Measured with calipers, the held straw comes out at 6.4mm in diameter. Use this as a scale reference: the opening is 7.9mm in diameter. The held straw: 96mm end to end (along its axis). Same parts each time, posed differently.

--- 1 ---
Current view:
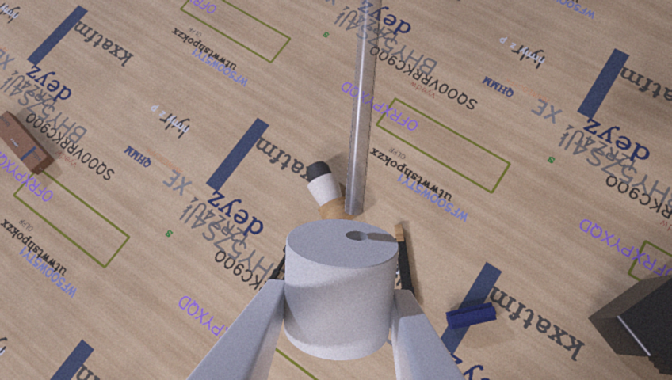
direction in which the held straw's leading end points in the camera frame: [-0.06, 0.94, 0.32]

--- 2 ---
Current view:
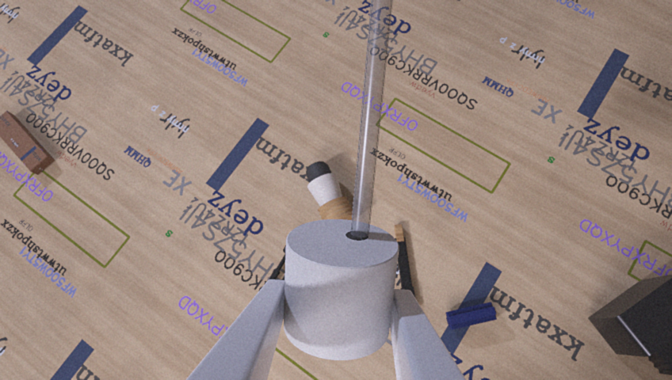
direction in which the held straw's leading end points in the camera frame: [-0.07, 0.96, 0.29]

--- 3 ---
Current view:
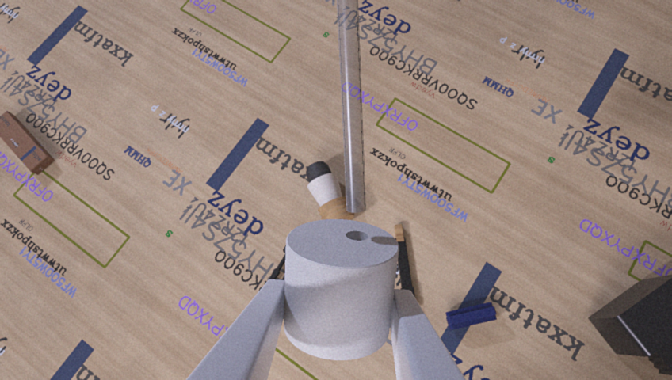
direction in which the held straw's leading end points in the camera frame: [0.05, 0.97, 0.24]

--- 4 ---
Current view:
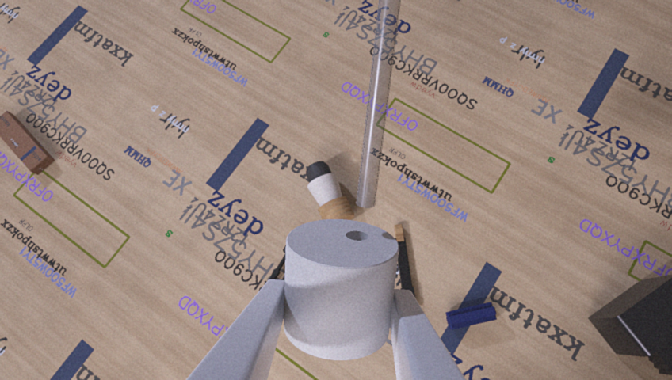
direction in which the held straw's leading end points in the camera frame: [-0.09, 0.94, 0.34]

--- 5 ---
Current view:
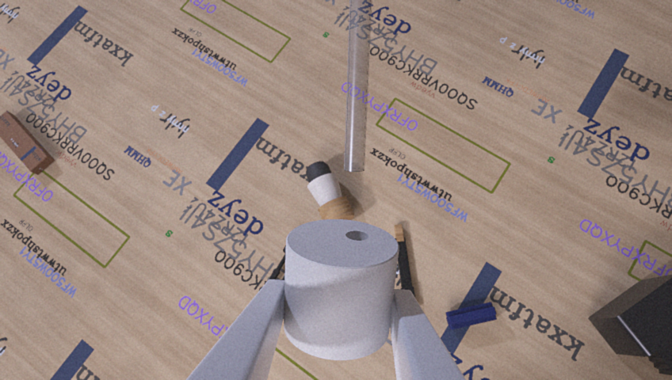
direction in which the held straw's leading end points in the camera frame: [-0.03, 0.97, 0.23]

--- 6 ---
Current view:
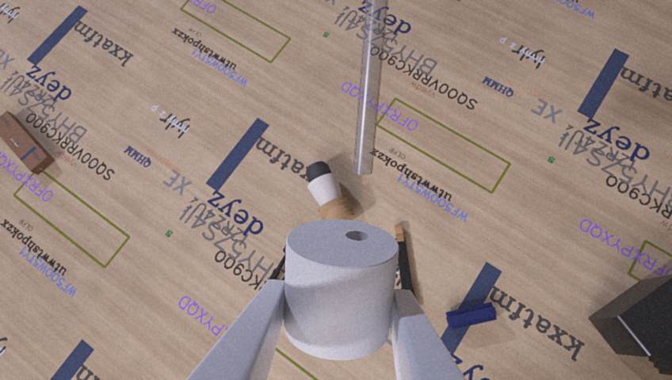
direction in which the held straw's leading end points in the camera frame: [-0.06, 0.94, 0.32]

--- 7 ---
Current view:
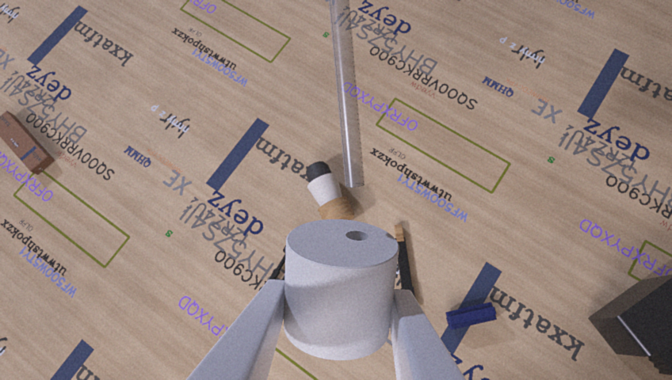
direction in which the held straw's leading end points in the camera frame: [0.09, 0.97, 0.21]

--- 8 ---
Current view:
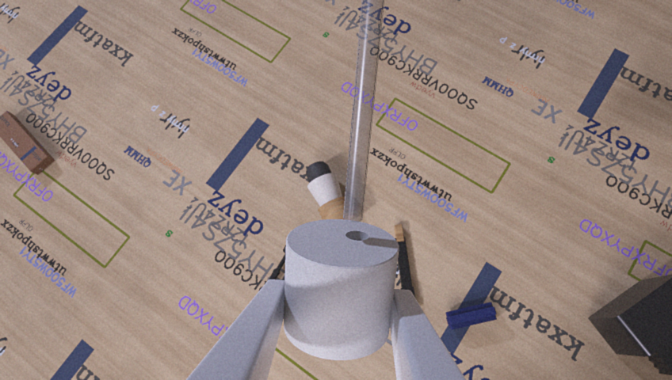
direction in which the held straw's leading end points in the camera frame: [-0.07, 0.94, 0.33]
